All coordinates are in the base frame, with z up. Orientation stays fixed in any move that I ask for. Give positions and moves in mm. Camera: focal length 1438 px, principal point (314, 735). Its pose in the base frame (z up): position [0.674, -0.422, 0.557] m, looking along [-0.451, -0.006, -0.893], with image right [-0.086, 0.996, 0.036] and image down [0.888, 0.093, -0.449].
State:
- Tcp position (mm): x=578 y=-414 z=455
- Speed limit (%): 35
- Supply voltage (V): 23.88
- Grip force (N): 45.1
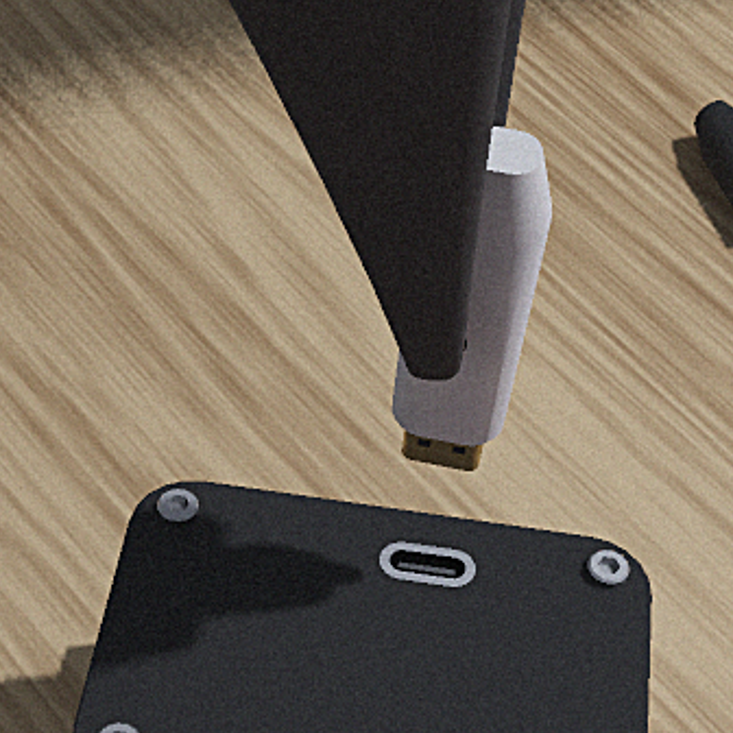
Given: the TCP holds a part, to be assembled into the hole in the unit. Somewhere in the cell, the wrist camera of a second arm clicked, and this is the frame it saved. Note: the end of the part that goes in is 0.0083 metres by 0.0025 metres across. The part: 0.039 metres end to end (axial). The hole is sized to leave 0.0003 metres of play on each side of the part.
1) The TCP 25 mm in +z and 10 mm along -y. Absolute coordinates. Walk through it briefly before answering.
Now at x=578 y=-414 z=455
Move by x=0 y=-10 z=25
x: 578 + 0 = 578
y: -414 - 10 = -424
z: 455 + 25 = 480
=> x=578 y=-424 z=480

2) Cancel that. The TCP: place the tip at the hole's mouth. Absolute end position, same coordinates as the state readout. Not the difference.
x=579 y=-413 z=437

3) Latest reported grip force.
45.1 N
